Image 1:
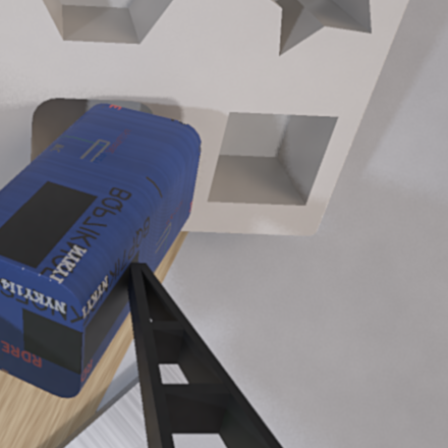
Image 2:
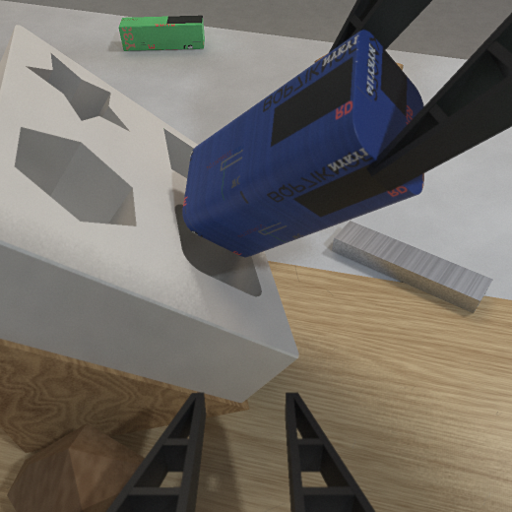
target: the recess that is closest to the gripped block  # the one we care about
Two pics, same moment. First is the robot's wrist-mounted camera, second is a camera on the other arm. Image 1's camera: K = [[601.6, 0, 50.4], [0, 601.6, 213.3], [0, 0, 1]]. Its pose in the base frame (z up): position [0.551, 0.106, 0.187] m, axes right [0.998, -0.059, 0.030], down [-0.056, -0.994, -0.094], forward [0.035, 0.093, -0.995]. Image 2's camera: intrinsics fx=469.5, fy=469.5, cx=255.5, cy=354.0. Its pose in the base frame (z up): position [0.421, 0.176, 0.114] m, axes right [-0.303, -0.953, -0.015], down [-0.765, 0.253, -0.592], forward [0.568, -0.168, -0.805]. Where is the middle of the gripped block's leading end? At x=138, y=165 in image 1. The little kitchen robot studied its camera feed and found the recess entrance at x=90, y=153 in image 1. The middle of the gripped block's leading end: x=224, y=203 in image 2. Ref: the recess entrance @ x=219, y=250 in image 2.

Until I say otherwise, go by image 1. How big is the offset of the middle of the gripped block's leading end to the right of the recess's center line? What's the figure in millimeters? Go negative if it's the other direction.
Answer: 15.6
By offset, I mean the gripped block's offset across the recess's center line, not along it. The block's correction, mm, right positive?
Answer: -15.6 mm
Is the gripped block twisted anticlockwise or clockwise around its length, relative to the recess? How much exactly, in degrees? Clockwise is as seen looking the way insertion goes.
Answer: anticlockwise, 3 degrees
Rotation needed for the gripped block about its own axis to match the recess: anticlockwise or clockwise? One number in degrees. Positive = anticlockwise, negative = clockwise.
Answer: -3
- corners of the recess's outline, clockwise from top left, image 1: x=32, y=96, x=158, y=102, x=141, y=204, x=29, y=199
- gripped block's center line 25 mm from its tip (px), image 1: x=106, y=204
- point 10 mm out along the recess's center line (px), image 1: x=91, y=169
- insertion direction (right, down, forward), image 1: [0.00, -0.60, 0.80]
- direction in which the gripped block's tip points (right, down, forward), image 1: [0.49, -0.52, 0.70]
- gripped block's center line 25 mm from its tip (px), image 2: x=265, y=182
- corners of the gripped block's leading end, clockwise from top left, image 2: x=192, y=139, x=261, y=183, x=253, y=262, x=179, y=226
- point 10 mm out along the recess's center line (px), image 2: x=233, y=234
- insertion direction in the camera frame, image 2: [-0.65, 0.56, 0.52]
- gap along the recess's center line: 12.6 mm
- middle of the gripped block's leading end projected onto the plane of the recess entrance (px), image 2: x=206, y=224
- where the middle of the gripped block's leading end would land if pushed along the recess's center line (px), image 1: x=134, y=146
